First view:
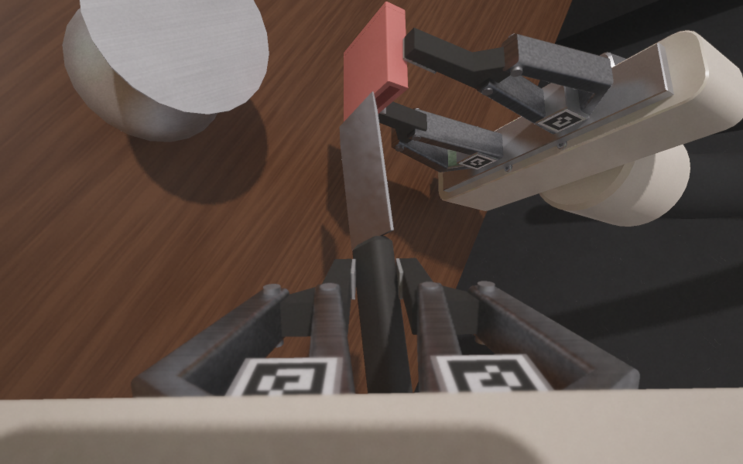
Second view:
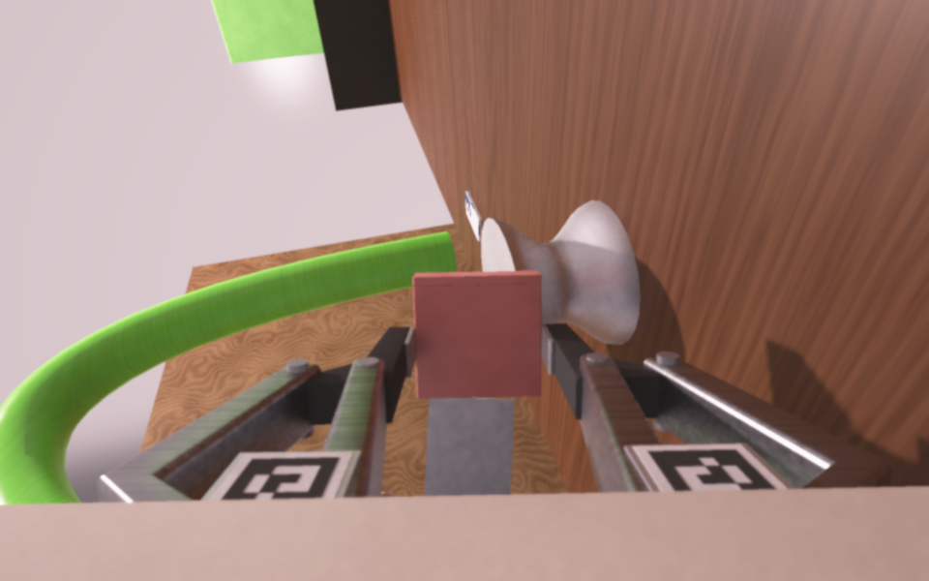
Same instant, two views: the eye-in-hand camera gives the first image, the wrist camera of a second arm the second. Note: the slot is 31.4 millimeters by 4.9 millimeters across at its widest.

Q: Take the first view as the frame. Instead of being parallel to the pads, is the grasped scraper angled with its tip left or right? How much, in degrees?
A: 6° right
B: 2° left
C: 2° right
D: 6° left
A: D
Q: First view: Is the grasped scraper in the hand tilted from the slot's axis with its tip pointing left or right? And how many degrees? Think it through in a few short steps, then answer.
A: Tip at (355, 110)
50 mm back along its center line: (370, 232)
If it were straight, that would be at (356, 233)
The difference has a component of 14.1 px right
At about 2.75 px/mm, that's 14.1 / 2.75 = 5.1 mm
Its back end leans asin(5.1 / 50) = 6° that way, so its tip points left
Answer: 6° left
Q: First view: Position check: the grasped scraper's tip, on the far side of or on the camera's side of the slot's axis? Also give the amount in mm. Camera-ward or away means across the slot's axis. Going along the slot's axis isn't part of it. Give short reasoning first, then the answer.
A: The first view: tip at (355, 110), slot at (373, 106)
The second view: tip at (471, 397), slot at (478, 391)
Let g be the gap along the axis, d the offset away from the first view's camera, and s the offset to the right in the first view
s ≈ -7.3 mm
In the first view it looks 1.3 mm out along the axis: 0.86 g + 0.51 d + 0.01 s = 1.3
In the second view it looks -2.2 mm across the axis (right is positive): 0.87 d - 0.49 s = -2.2
Solving: g = 5.5 mm, d = -6.6 mm
Answer: 6.6 mm to the camera's side
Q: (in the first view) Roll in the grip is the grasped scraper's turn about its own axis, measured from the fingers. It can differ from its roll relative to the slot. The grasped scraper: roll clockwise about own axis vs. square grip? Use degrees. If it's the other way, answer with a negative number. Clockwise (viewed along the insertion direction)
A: 31
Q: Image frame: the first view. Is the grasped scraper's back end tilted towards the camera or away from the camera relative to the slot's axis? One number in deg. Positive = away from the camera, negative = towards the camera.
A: -1
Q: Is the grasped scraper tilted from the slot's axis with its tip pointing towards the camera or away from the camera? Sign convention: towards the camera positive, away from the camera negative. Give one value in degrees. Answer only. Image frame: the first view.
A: -1
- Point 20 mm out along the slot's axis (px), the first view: (374, 151)
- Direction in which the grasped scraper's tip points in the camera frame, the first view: [-0.12, -0.96, 0.26]
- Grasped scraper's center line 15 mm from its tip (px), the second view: (469, 443)
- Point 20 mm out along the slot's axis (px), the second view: (479, 454)
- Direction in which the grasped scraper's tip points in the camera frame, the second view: [0.05, -1.00, -0.08]
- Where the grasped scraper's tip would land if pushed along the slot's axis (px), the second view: (471, 381)
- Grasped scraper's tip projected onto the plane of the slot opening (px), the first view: (355, 97)
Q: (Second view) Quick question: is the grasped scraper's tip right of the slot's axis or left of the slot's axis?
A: Left
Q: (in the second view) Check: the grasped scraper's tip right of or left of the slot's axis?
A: Left
